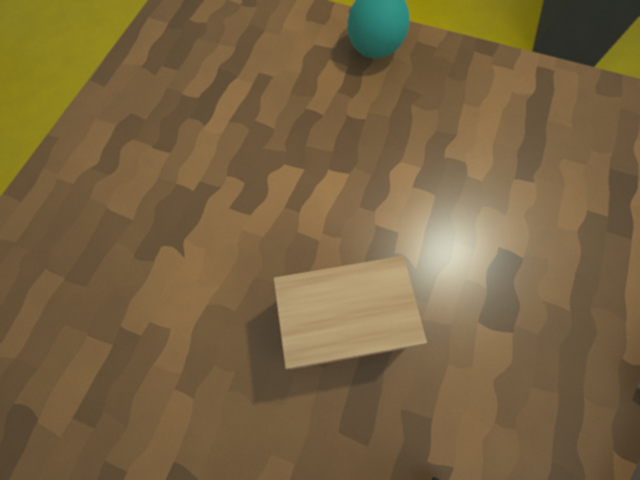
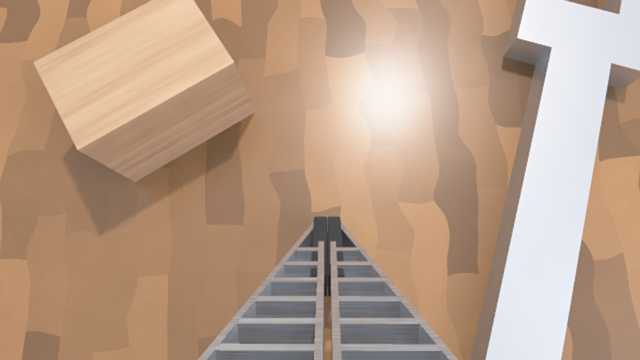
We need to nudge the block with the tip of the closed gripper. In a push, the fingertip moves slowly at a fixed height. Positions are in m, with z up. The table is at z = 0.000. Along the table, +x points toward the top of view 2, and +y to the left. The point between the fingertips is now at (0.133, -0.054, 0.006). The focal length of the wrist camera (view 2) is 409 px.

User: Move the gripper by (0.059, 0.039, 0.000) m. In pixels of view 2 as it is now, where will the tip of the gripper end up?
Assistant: (236, 91)

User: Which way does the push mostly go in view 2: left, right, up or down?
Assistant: up

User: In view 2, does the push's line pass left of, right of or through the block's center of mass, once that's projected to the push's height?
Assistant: Right of it

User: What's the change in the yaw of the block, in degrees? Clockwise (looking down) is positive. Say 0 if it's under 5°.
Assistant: -17

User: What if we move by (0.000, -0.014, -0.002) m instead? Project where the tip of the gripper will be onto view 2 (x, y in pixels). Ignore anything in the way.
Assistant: (362, 226)
